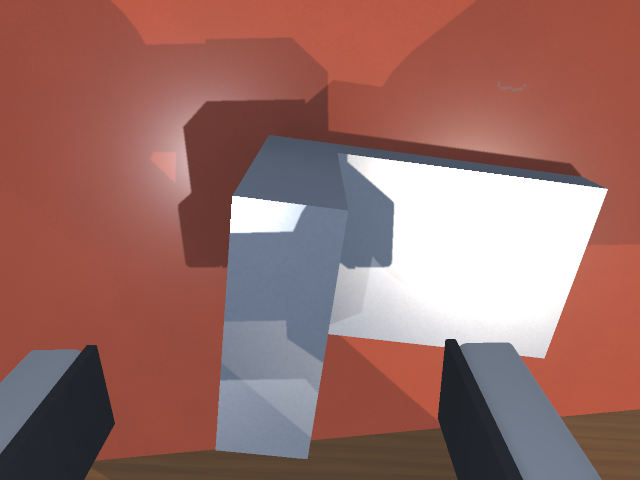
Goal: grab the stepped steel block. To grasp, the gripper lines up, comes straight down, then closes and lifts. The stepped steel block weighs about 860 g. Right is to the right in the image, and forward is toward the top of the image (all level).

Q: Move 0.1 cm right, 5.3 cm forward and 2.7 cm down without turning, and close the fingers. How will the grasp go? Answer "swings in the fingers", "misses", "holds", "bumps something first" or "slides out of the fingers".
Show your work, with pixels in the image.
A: Open fingertips: [122, 96] and [438, 90]
Their height above the table: 2.9 cm
Way in: clear.
Between the pads: nothing. They close 0.4 cm to the side of it.
Answer: misses
